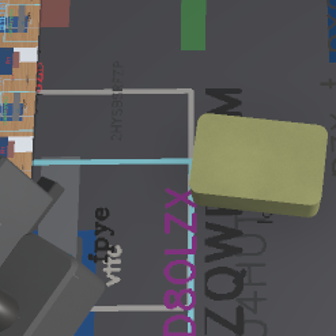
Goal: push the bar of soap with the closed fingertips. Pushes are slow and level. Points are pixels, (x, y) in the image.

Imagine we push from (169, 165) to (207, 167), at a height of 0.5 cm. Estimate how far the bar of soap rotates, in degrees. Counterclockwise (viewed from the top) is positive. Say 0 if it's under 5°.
0
